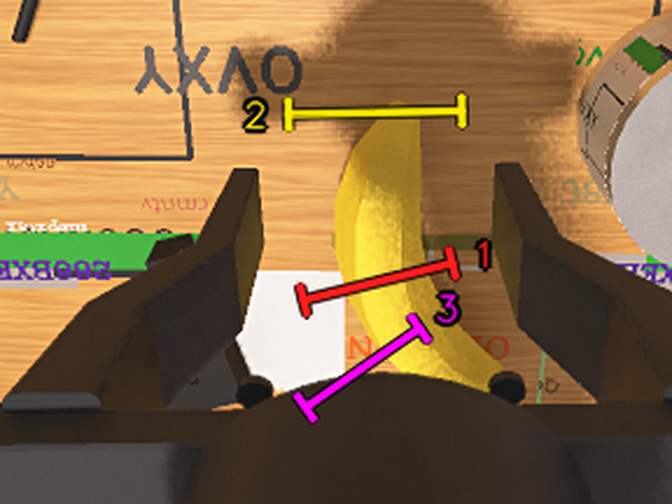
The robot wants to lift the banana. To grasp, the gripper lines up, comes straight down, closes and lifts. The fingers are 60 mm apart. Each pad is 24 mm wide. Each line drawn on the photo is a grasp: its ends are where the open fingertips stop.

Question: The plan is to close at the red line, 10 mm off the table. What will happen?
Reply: It's held firmly, and lifts cleanly.
